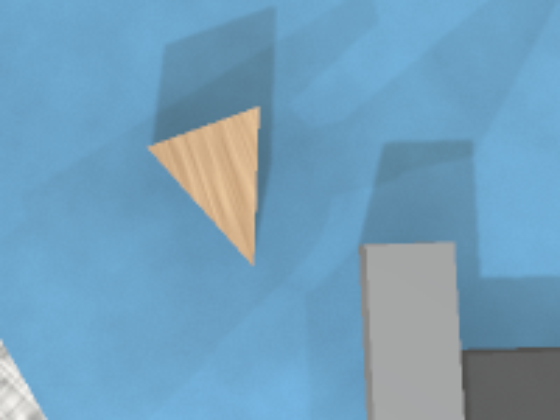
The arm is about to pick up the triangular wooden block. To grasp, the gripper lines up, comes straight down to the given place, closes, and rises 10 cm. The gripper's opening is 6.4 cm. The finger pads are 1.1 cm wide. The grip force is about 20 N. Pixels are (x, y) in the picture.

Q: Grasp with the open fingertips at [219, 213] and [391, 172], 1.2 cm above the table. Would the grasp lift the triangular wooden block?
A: No
